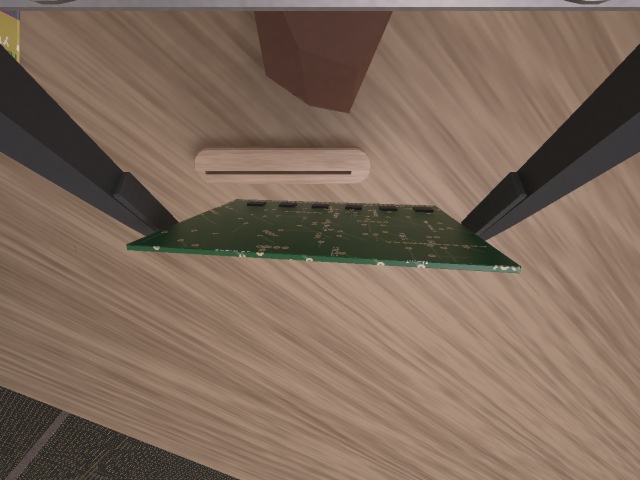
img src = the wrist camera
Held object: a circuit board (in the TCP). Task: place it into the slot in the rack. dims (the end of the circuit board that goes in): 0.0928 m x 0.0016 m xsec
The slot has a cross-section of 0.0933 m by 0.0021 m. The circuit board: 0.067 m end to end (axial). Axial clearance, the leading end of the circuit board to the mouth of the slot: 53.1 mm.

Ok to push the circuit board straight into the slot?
No. Tilt the circuit board's back end 7 degrees right and 8 degrees down in the image, pivoting on its leading end. Move the circuit board 3.20 cm left and 0.24 cm up in the image. Then slide it straight in.
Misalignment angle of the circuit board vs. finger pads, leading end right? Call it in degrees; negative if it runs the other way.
7
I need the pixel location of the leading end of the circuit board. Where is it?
[331, 203]
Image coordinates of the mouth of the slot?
[278, 172]
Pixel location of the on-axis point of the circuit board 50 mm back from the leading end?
[316, 236]
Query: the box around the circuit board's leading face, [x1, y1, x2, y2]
[241, 199, 429, 208]
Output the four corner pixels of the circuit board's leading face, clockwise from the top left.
[241, 199], [429, 205], [429, 208], [241, 202]
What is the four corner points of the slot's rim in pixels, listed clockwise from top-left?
[208, 171], [348, 171], [348, 174], [208, 174]
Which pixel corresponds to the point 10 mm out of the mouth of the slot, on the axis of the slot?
[276, 176]
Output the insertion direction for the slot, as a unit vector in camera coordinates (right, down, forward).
[0.00, -0.45, 0.89]
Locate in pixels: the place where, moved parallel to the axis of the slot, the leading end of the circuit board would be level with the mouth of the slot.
[328, 176]
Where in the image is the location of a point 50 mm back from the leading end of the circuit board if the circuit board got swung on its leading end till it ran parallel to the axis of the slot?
[337, 258]
